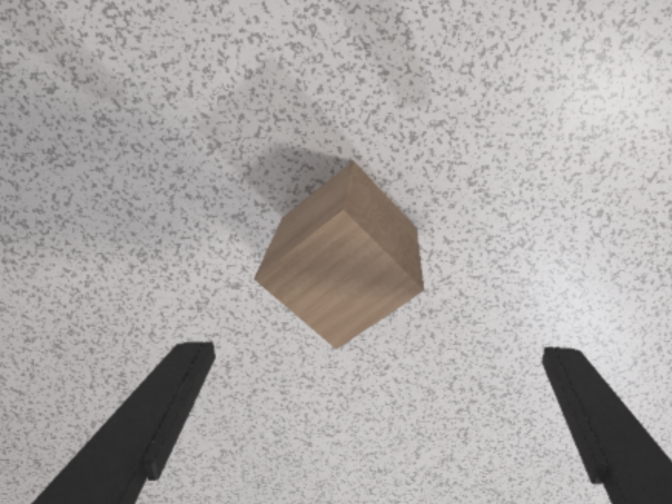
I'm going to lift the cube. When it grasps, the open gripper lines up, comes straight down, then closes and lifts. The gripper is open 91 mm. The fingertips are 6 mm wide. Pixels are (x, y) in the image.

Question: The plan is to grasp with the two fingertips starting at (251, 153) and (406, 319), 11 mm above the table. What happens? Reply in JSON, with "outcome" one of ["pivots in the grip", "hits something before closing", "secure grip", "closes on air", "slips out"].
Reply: {"outcome": "secure grip"}
